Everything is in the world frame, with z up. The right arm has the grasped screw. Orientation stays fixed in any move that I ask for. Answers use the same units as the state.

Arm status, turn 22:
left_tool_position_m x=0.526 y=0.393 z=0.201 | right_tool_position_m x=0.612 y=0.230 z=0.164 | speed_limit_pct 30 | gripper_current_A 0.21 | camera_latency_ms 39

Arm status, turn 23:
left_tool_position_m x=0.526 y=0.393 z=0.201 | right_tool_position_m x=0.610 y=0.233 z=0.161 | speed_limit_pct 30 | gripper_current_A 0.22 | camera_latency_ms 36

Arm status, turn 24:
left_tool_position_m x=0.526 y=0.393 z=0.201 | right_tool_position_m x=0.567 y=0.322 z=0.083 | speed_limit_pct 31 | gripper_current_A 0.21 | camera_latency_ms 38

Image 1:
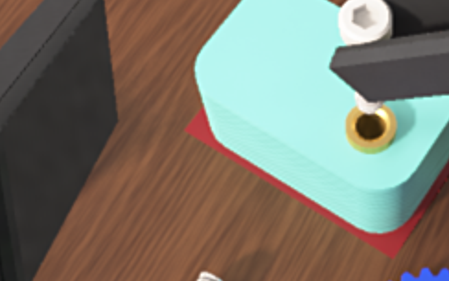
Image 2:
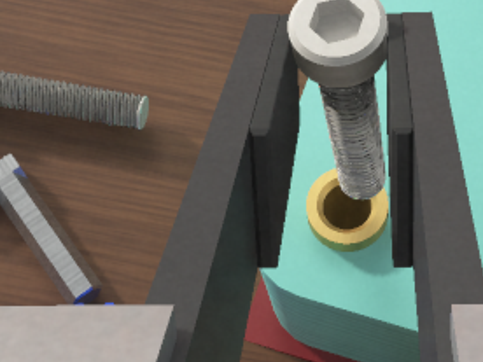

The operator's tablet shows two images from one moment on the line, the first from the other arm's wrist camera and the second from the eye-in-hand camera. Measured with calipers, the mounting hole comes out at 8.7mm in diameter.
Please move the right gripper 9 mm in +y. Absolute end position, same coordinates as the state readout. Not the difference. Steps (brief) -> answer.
Now at x=0.567 y=0.322 z=0.083
Move by x=0.000 y=0.009 z=0.000
x: 0.567 + 0.000 = 0.567
y: 0.322 + 0.009 = 0.331
z: 0.083 + 0.000 = 0.083
Answer: x=0.567 y=0.331 z=0.083
